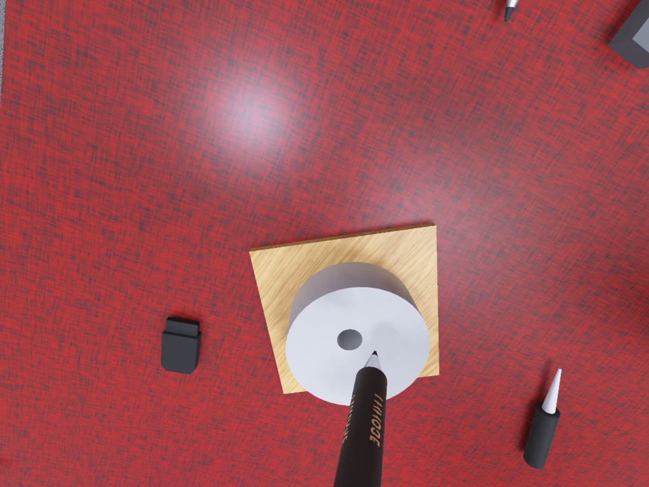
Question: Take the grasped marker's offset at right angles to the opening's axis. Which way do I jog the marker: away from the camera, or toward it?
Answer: away

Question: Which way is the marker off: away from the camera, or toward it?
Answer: toward

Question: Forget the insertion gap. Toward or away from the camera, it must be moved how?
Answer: Away from the camera

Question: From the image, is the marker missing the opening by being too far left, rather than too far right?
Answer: No

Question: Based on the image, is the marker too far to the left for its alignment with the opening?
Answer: No

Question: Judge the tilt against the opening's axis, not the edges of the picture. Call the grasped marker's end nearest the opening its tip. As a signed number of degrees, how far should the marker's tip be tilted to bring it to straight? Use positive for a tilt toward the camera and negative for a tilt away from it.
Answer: +8°

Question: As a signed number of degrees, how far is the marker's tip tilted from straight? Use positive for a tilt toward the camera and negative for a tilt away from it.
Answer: -8°

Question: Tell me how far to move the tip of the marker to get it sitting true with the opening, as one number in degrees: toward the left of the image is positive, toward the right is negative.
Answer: 12°

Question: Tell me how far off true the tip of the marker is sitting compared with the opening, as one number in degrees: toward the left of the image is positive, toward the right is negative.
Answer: -12°

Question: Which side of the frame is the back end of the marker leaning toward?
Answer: Left
